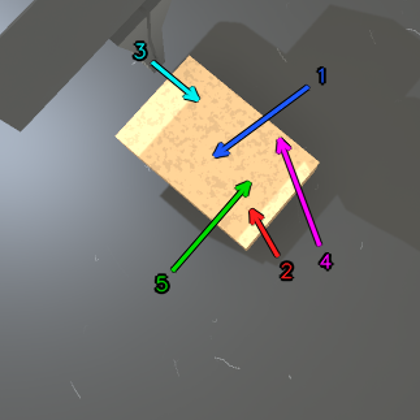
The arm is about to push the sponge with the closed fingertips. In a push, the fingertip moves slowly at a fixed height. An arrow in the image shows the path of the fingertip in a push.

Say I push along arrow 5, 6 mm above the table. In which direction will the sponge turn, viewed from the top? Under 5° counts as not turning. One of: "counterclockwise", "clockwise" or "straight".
counterclockwise
